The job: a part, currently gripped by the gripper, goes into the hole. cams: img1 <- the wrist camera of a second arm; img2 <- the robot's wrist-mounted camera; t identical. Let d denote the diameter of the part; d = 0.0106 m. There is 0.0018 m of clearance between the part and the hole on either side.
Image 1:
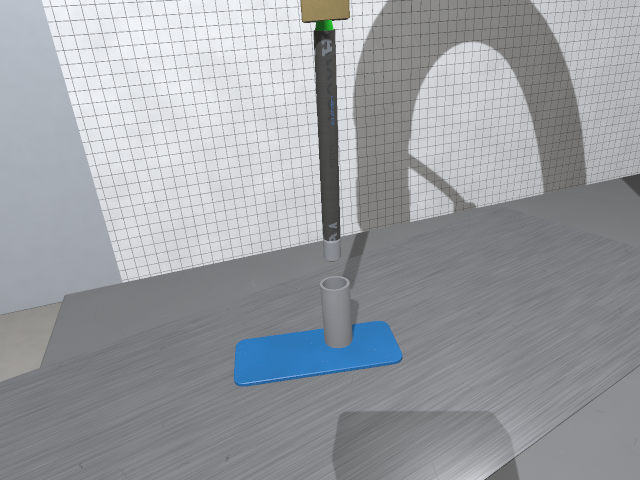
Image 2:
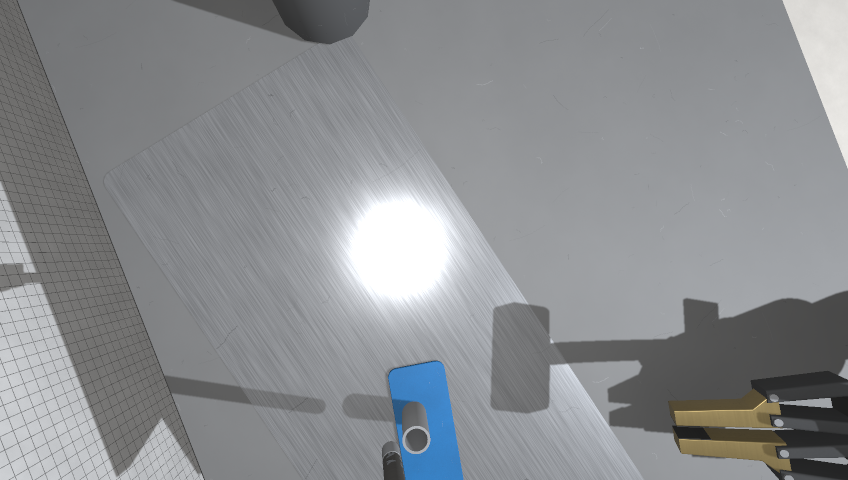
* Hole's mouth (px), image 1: [334, 283]
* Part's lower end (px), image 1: [332, 257]
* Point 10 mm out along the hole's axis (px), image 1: [333, 268]
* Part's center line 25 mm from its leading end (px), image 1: [331, 221]
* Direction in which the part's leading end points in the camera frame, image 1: [0.04, 0.88, 0.48]
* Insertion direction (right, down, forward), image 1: [0.07, 0.91, 0.41]
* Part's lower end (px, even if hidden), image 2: [390, 449]
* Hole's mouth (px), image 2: [416, 440]
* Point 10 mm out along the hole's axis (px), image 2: [417, 448]
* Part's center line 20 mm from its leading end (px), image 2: [392, 466]
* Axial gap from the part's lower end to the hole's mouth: 9 mm
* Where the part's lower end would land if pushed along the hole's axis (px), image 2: [390, 442]
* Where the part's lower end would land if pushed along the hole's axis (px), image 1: [333, 270]
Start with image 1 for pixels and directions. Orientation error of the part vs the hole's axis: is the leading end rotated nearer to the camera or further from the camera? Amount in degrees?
4.7 degrees further
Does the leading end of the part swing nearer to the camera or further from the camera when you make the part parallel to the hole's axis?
Nearer
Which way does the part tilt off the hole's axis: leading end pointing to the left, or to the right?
Left
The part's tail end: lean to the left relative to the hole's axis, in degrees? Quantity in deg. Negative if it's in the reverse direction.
-1.7
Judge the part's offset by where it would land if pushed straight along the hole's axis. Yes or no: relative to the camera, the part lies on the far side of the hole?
Yes
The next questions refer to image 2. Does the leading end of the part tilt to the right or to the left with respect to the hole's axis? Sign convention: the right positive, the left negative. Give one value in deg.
-4.6
